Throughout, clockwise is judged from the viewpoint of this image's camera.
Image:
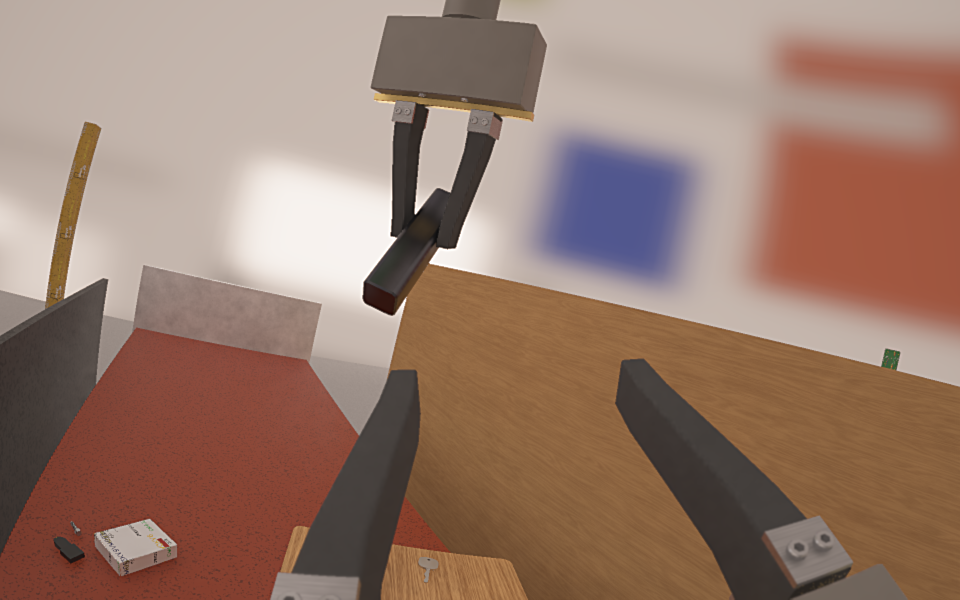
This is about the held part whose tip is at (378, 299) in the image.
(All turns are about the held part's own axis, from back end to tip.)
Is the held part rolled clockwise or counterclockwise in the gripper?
clockwise
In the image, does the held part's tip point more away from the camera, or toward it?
toward
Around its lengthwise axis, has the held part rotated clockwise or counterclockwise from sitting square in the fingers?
clockwise
